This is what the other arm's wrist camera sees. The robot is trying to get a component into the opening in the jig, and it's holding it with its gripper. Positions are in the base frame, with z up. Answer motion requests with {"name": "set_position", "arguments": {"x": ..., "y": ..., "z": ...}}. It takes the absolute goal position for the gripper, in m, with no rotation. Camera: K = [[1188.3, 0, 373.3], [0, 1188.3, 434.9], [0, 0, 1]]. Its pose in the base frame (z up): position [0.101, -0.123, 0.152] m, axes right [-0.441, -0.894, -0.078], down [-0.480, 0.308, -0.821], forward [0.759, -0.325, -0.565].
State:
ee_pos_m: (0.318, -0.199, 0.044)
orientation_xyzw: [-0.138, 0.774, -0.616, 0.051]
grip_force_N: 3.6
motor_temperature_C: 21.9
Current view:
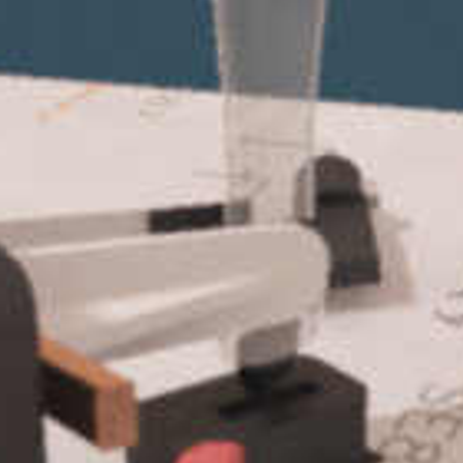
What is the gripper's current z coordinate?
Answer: 0.044 m
